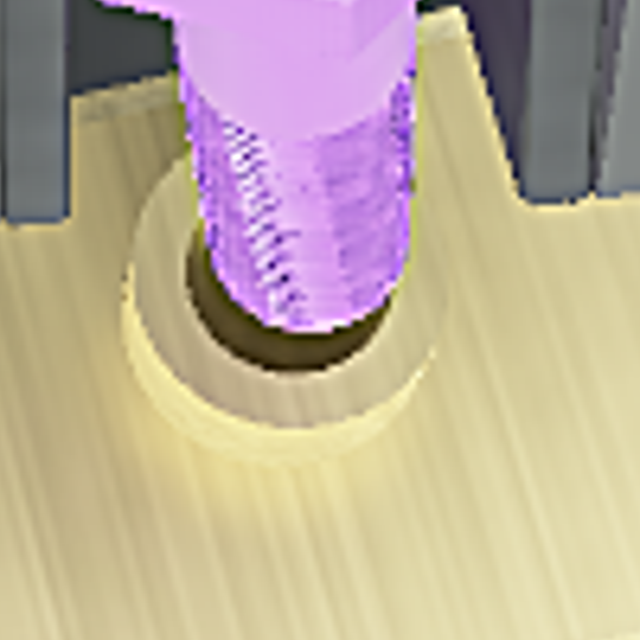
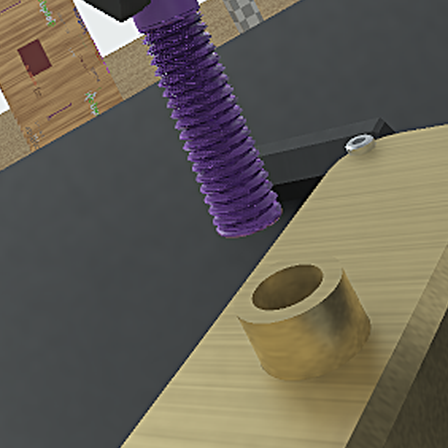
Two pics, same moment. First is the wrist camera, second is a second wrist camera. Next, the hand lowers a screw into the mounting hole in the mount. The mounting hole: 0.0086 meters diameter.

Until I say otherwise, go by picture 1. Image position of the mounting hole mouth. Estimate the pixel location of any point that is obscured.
(289, 272)

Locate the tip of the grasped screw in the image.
(308, 236)

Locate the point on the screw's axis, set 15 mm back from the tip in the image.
(301, 118)

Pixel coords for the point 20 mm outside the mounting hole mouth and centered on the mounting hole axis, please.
(339, 121)

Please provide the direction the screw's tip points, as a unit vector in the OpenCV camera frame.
[0.13, 0.37, 0.92]

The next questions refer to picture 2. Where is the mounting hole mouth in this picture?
(287, 286)

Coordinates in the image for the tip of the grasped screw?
(250, 222)

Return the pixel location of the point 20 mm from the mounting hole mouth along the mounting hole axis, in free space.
(207, 127)

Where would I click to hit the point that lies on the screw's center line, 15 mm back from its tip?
(200, 98)

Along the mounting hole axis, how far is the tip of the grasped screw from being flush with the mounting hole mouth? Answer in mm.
8.0 mm

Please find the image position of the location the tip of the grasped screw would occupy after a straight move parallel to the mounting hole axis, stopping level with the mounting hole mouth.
(282, 286)

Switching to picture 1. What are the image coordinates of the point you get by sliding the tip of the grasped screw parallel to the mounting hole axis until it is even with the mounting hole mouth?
(290, 290)

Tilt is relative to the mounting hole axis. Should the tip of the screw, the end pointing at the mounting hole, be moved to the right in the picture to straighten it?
No

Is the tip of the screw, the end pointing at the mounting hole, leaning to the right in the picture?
Yes

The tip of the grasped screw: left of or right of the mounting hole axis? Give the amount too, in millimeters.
0.3 mm right

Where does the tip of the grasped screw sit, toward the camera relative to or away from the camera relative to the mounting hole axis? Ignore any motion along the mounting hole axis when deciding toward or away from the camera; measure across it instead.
toward

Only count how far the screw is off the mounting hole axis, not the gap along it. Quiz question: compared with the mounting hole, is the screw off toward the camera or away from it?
Toward it

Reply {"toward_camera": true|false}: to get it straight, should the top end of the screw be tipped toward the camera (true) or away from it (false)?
{"toward_camera": false}

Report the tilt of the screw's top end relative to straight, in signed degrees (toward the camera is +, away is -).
+2°
